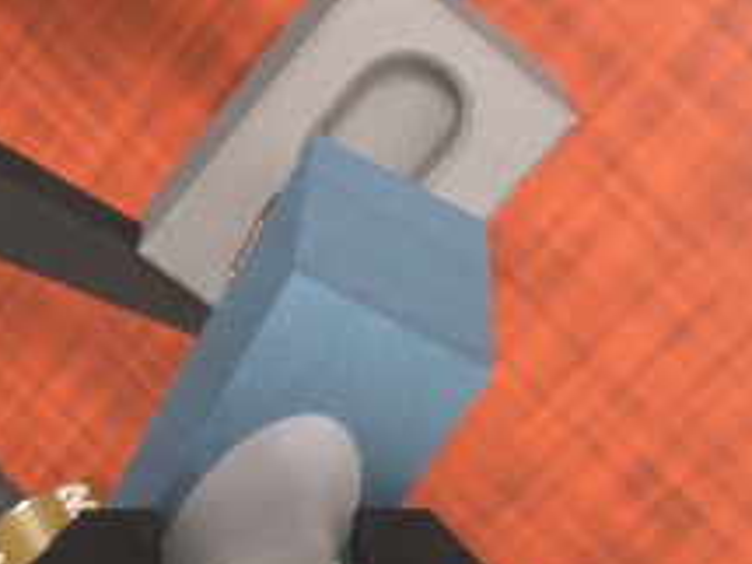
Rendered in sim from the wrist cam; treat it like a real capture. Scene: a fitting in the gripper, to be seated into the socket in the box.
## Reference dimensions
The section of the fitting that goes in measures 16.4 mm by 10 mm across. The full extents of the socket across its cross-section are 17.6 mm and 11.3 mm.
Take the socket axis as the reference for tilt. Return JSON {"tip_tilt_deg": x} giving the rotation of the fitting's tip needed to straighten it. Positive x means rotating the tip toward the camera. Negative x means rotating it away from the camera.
{"tip_tilt_deg": -3}
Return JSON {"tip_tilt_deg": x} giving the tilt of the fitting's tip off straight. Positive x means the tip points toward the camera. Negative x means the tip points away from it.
{"tip_tilt_deg": 3}
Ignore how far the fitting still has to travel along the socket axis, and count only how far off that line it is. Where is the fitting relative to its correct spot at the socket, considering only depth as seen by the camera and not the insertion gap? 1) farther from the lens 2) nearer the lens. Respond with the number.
1
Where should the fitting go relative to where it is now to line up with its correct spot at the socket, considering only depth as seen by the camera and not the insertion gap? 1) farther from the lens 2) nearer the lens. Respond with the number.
2
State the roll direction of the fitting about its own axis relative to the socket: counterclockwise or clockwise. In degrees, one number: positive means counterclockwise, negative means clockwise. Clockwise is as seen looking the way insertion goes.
+11
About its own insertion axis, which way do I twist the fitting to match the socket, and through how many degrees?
Clockwise, through 11 degrees.
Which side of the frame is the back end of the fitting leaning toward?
Left
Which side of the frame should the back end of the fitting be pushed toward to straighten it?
Right
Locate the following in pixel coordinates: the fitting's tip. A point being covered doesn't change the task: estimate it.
(295, 252)
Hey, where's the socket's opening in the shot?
(383, 144)
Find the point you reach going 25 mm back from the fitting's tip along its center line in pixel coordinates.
(276, 376)
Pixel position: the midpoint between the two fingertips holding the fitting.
(256, 544)
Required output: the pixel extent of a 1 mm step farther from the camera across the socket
10.1
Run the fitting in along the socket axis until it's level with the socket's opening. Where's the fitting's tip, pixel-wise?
(295, 245)
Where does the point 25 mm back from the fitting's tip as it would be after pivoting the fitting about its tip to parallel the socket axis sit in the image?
(296, 360)
